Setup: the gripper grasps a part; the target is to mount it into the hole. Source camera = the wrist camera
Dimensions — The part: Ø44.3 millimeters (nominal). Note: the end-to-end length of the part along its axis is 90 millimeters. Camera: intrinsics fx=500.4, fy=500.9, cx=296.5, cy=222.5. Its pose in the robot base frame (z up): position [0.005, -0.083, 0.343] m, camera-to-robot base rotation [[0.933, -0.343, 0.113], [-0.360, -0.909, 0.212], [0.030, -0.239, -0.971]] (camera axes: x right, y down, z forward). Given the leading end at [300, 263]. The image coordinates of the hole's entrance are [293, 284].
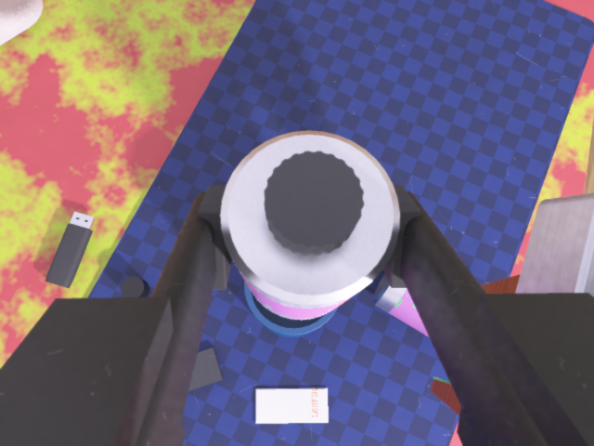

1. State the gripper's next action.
It's lined up and straight, so slide it straight in.
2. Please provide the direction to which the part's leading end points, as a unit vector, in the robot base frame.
[0.00, 0.00, -1.00]
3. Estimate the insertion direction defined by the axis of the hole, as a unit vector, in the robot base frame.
[0.00, 0.00, -1.00]
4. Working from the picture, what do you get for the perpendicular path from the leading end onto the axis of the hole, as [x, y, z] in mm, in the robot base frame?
[-0.5, 1.3, 0.0]
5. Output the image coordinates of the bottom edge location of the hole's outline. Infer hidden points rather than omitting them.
[293, 328]
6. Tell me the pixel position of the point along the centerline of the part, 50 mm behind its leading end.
[305, 236]
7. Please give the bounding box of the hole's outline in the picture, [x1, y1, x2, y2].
[250, 241, 336, 328]
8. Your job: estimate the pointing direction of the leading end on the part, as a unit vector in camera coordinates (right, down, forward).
[-0.03, 0.24, 0.97]
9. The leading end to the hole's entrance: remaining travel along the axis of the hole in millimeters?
Unclear from nearly end-on: about 65 to 94 mm. A side view would help.
